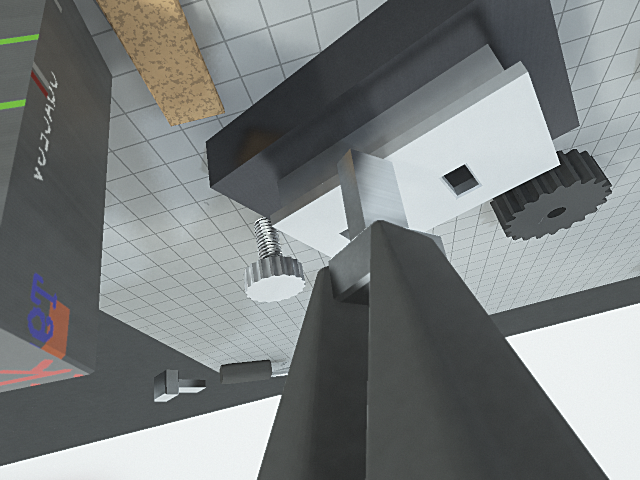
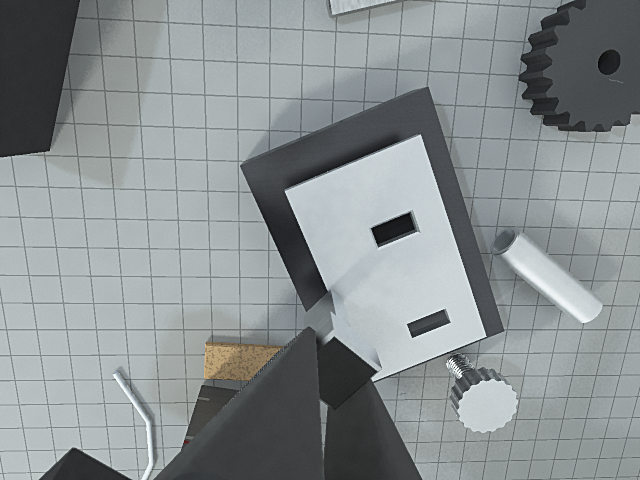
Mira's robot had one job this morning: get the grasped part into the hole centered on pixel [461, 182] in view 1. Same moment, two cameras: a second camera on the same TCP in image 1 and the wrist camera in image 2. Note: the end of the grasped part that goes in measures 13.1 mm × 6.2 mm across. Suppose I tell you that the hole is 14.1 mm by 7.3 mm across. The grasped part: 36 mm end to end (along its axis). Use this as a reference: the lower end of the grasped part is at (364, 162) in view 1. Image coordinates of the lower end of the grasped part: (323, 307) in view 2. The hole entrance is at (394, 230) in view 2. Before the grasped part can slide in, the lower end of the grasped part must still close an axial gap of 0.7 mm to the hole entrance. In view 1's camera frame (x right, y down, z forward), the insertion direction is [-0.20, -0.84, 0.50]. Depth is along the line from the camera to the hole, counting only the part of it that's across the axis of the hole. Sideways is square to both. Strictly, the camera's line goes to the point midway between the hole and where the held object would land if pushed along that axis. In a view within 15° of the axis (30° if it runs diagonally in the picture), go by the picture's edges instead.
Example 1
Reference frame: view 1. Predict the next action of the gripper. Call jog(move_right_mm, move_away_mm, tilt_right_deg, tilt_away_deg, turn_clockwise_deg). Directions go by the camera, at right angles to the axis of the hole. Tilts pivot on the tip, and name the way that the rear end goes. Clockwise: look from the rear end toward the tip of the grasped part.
jog(21.8, 27.7, 5, 1, 24)
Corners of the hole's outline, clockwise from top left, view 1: (441, 178), (465, 165), (480, 186), (457, 197)
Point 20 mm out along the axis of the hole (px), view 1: (487, 239)
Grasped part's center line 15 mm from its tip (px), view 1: (375, 211)
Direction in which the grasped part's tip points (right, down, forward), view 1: [-0.11, -0.86, 0.49]
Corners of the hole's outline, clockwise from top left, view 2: (371, 228), (411, 212), (418, 232), (378, 248)
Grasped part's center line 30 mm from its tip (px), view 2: (332, 360)
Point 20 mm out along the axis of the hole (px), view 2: (411, 247)
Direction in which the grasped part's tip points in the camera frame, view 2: [-0.07, -0.35, 0.93]
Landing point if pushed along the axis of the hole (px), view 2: (323, 306)
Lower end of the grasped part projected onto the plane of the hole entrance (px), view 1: (363, 160)
